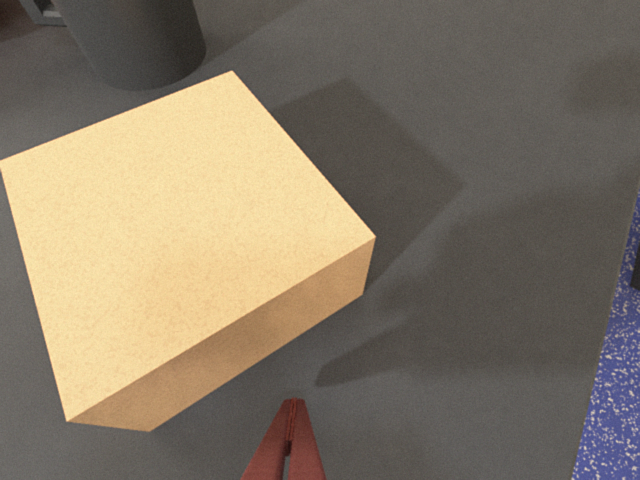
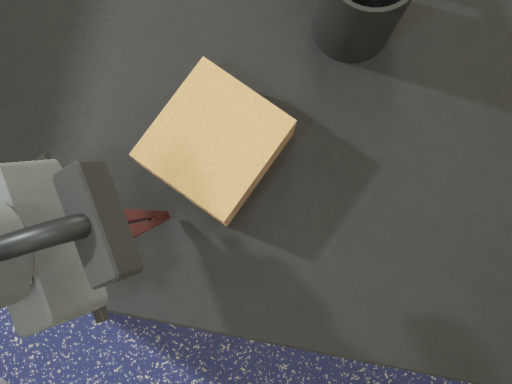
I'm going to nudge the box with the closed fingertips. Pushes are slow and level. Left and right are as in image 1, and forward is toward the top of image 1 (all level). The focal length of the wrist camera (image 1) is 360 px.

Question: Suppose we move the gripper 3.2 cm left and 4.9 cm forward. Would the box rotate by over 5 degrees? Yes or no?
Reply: No
